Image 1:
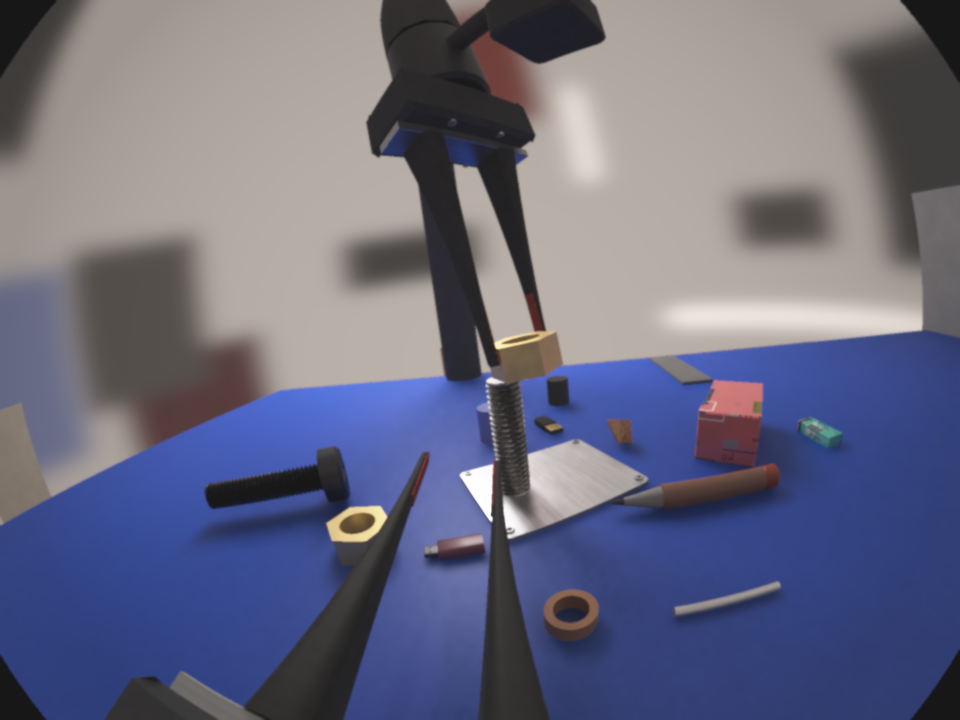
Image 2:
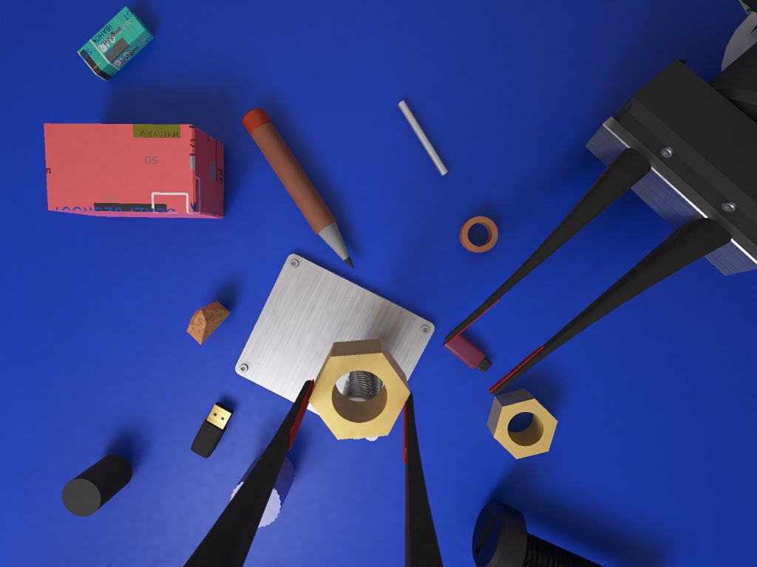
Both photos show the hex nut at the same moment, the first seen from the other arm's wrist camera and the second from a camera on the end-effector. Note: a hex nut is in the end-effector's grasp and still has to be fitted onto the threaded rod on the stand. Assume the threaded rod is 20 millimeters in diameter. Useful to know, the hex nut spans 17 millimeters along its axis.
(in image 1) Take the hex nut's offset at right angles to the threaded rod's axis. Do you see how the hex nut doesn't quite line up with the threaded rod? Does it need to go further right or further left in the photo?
It needs to go further left.
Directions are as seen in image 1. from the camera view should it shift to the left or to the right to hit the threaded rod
to the left
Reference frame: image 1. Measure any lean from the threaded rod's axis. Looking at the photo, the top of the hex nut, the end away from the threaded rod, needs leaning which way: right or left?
right
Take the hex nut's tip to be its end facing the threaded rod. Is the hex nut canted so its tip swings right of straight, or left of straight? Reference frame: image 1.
Right
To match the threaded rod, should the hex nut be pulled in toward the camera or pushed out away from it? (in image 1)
Pushed out
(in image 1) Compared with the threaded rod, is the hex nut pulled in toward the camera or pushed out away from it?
Pulled in
